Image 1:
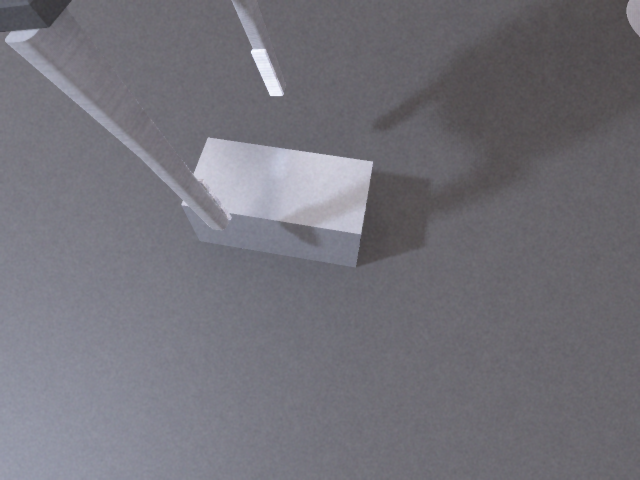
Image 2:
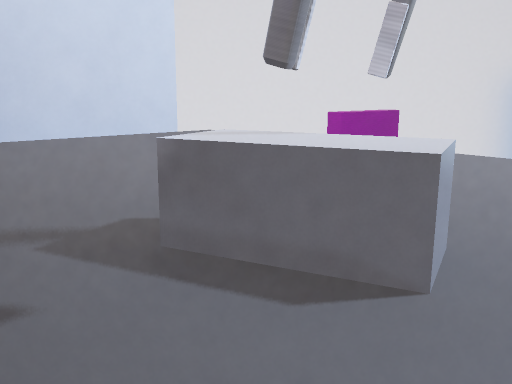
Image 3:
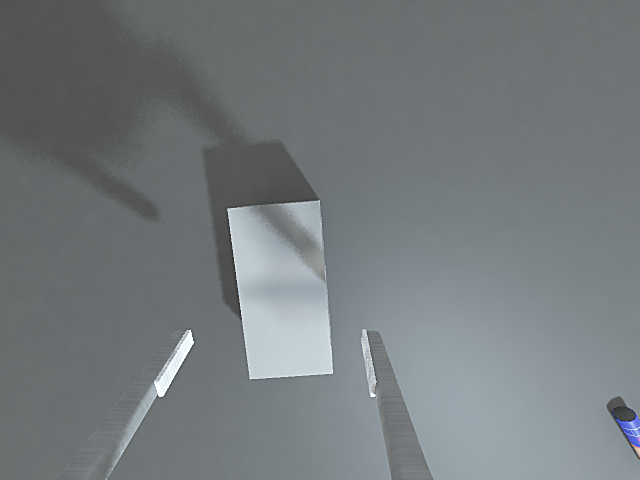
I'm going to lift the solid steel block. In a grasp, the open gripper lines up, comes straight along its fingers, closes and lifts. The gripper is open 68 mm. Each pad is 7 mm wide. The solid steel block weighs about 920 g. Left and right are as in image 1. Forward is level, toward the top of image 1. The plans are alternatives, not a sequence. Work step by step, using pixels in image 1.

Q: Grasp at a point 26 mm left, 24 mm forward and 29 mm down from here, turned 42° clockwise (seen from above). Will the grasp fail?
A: Open fingertips: (152, 181) and (271, 123)
Their height above the table: 26 mm
Way in: clear.
The fingers overlap it by 9 mm from their tips.
They meet a corner or a slope.
That's too steep for friction to hold.
Answer: Yes.

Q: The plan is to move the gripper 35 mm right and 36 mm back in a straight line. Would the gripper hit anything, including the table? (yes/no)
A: Path of the gripper's tip: (253, 151) to (335, 223)
Height above the table: 55 mm to 55 mm
Nothing is in the way.
Answer: no

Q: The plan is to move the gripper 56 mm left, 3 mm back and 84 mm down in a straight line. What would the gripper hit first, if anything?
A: Path of the gripper's tip: (253, 151) to (178, 245)
Height above the table: 55 mm to -29 mm
After 66 mm, a finger hits the table at (168, 275).
Answer: The table
